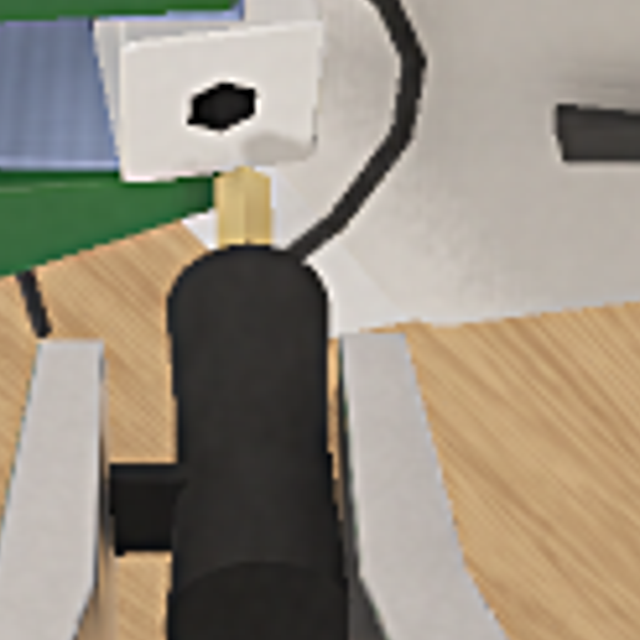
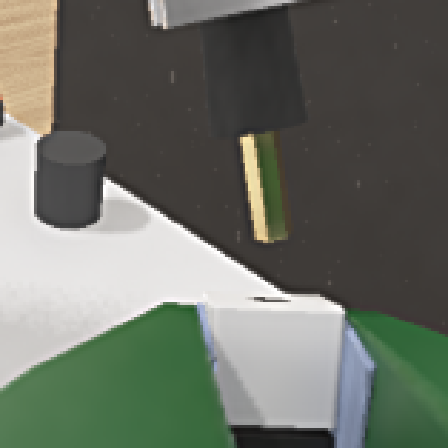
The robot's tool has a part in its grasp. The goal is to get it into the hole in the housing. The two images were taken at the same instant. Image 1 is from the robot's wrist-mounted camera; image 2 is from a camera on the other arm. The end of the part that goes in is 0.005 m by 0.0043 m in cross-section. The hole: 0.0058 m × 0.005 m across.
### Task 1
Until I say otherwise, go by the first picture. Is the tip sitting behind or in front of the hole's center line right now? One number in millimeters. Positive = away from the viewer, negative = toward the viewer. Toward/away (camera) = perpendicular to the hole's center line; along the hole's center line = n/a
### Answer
0.0
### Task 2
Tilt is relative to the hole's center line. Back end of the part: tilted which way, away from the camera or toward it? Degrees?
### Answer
Toward the camera, 15°
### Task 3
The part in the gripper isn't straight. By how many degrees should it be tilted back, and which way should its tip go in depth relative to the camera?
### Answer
15°, tip toward the camera
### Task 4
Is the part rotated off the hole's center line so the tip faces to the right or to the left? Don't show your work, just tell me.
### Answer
right
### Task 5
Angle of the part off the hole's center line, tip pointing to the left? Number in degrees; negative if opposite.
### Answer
-7
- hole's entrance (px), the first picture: (222, 107)
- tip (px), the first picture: (242, 188)
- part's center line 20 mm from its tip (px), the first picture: (249, 362)
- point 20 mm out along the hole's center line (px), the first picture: (272, 306)
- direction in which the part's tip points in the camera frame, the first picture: [0.00, -0.62, 0.79]
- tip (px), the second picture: (274, 236)
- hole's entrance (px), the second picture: (270, 299)
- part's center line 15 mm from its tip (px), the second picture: (258, 123)
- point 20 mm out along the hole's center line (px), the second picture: (280, 147)
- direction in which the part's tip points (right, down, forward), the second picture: [0.20, 0.92, 0.33]
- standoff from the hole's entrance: 8.5 mm
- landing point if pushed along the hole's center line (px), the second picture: (270, 299)
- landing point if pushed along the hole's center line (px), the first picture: (222, 107)
